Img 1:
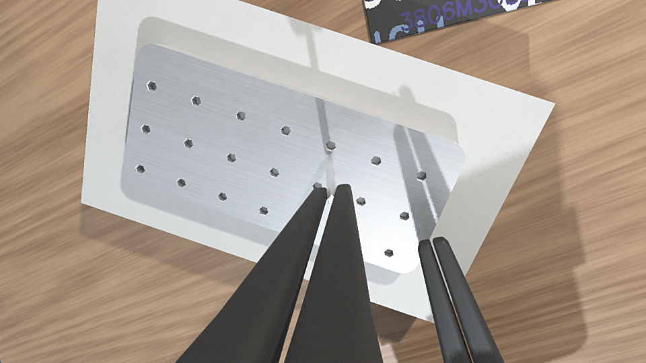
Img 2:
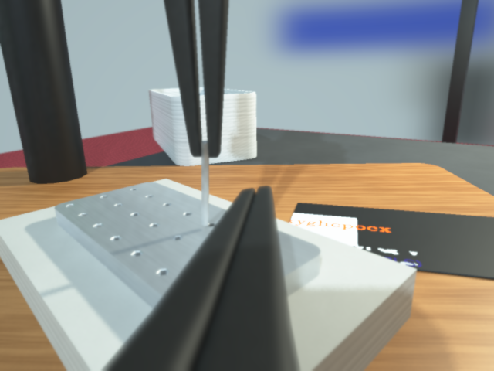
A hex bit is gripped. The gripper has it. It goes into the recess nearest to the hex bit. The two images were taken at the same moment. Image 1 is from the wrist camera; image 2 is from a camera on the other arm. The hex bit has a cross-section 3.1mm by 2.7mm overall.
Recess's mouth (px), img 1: x=330, y=145
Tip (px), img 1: x=329, y=158
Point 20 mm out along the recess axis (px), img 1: x=324, y=158
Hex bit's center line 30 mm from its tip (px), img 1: x=331, y=189
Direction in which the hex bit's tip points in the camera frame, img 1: [-0.01, -0.38, 0.92]
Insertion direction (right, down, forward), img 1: [0.12, -0.31, 0.94]
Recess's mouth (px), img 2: x=211, y=224
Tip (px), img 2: x=205, y=224
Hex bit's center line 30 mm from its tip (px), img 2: x=205, y=158
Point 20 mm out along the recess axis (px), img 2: x=209, y=181
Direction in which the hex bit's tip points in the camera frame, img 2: [-0.05, 0.90, 0.42]
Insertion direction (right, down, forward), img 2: [0.02, 0.95, 0.30]
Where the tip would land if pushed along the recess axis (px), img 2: x=205, y=228
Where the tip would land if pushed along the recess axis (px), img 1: x=329, y=156
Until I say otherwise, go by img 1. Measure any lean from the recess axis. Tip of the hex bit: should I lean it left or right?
Right.
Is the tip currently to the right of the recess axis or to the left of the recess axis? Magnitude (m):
Left, 0.0004 m
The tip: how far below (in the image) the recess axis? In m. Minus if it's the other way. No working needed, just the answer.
0.0043
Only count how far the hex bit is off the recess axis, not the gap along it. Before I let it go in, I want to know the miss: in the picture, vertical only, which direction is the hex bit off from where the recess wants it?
Down
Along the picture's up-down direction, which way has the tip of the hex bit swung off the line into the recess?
Upward
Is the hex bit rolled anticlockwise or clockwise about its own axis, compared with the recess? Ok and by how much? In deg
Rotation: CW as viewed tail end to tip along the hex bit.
Hard to tell from this view: somewhere between 4° clockwise and 25° anticlockwise. I'd look again from closer, or from another side.
